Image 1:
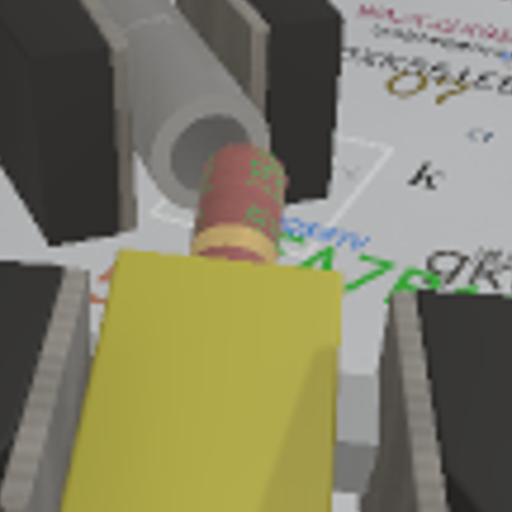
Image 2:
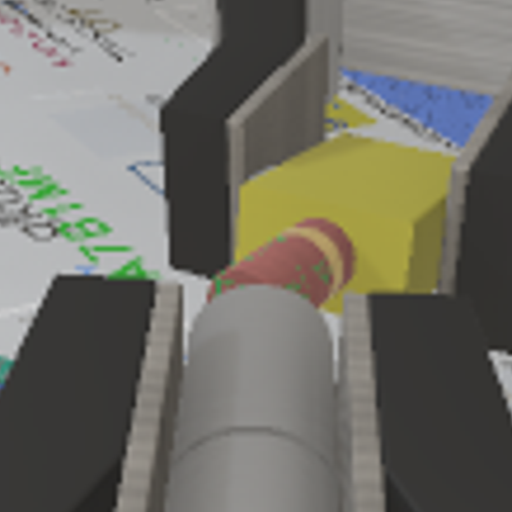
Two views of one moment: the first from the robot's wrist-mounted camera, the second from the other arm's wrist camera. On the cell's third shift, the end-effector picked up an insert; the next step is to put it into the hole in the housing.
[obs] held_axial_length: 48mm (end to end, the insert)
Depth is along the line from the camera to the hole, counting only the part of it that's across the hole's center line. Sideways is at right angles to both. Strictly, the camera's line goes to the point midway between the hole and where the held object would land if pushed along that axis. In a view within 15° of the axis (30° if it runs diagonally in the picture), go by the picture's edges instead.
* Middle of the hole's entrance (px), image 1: (211, 154)
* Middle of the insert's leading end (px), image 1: (244, 175)
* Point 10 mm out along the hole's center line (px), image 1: (242, 201)
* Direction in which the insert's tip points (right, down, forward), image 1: [0.09, -0.79, 0.61]
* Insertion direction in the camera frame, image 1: [-0.34, -0.64, 0.69]
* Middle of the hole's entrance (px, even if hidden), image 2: (260, 346)
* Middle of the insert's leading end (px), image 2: (243, 312)
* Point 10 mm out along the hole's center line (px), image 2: (263, 289)
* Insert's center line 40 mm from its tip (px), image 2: (384, 209)
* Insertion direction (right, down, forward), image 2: [-0.02, 0.63, -0.78]
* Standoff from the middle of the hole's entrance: 0.6 cm
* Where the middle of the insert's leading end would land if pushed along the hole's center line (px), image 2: (240, 344)
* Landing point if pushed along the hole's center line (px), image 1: (227, 151)
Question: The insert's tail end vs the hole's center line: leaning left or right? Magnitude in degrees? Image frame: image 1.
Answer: Left, 27 degrees
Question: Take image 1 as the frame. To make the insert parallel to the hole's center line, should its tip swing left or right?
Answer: Left
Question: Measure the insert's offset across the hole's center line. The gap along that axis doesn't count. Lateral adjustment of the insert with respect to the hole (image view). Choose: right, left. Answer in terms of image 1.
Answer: Left
